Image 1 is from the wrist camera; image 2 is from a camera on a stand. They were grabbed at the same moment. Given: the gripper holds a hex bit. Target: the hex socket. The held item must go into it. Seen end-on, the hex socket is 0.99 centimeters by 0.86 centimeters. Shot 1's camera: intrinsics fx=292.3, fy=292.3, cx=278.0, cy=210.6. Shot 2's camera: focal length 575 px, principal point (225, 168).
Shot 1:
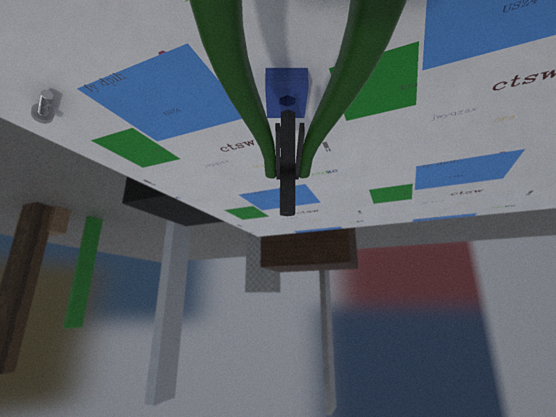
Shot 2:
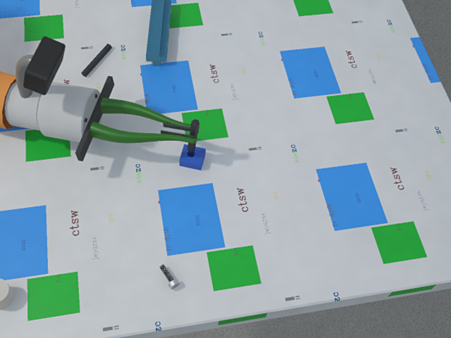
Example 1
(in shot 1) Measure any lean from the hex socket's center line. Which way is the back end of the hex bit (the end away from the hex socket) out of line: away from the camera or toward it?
Away from the camera
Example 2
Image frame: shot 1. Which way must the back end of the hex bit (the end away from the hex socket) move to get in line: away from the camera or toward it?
Toward it
